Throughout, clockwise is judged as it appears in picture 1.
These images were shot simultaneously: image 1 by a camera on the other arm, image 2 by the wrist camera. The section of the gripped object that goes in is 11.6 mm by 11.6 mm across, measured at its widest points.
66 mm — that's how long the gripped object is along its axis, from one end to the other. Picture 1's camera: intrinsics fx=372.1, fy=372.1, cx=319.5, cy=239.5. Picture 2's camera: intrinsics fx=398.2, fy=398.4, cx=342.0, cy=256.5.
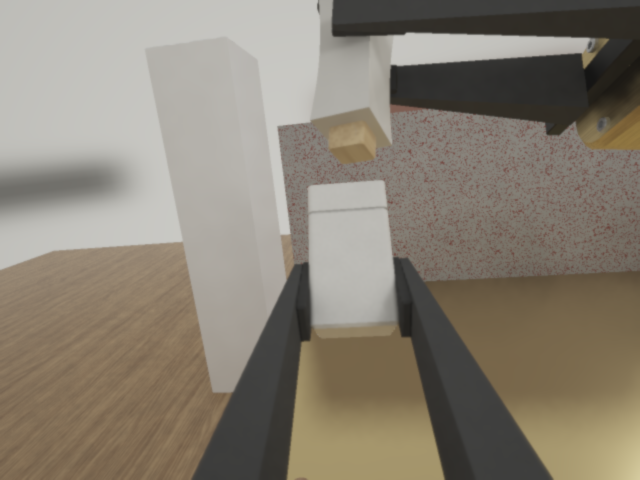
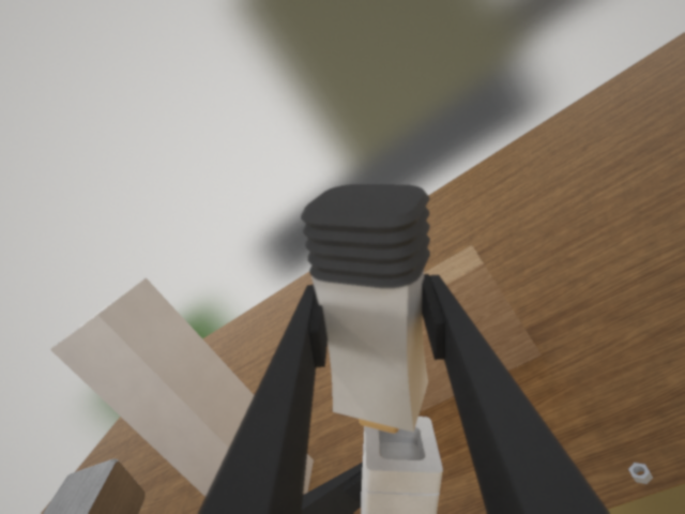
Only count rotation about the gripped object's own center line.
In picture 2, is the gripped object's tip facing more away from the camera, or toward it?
away
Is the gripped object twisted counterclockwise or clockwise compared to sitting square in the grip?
counterclockwise
